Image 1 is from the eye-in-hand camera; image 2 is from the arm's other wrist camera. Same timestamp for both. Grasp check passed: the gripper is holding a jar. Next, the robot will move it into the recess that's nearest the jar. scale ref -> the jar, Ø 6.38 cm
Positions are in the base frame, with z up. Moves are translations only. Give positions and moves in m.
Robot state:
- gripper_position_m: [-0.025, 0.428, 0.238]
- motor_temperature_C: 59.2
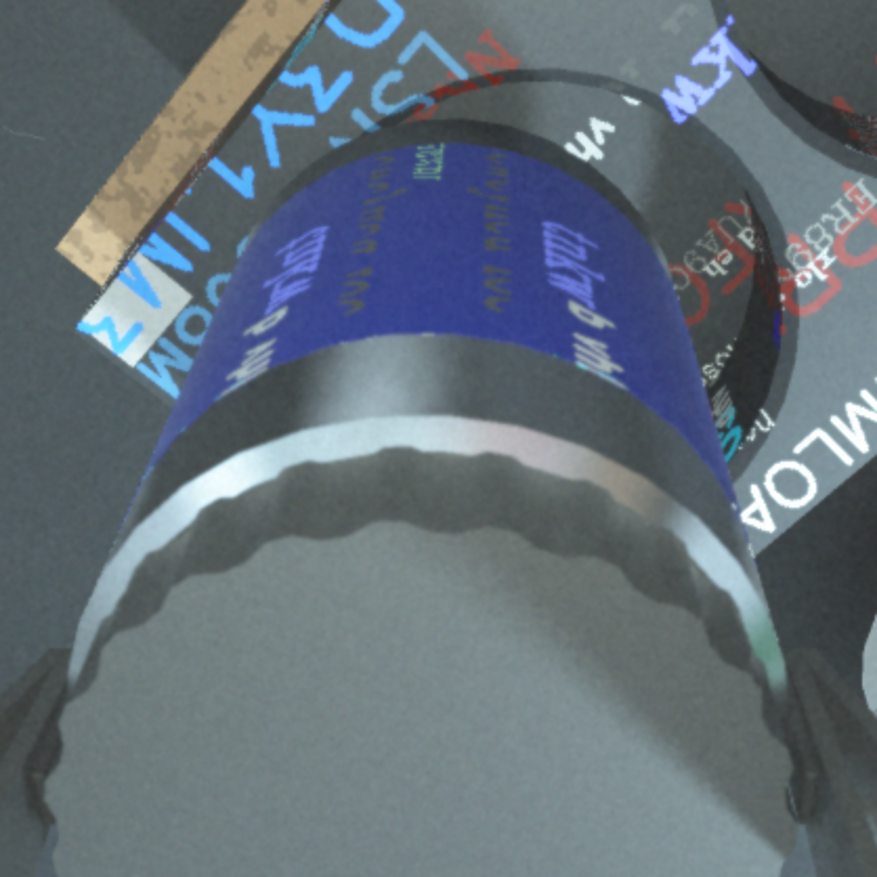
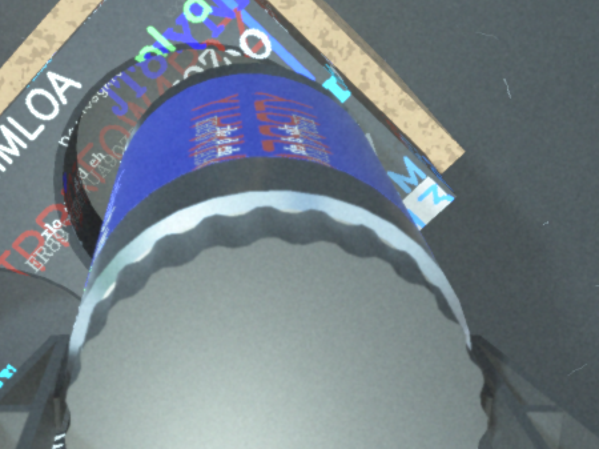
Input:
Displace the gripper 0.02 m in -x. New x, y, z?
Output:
[-0.045, 0.428, 0.238]
